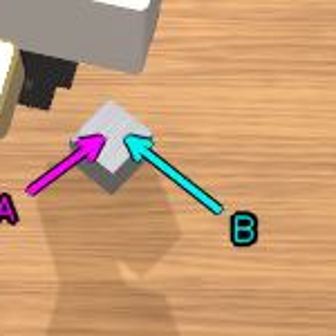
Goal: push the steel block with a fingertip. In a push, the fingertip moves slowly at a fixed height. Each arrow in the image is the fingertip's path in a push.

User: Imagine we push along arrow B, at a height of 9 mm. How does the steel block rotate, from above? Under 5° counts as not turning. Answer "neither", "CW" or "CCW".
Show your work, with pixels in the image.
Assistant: The push goes from [218, 209] to [129, 139].
In the image, it goes mostly left.
The center of mass is at [111, 147].
The push's line passes above the center of mass.
Pushing left, above the center of mass, turns it counterclockwise.
Answer: CCW
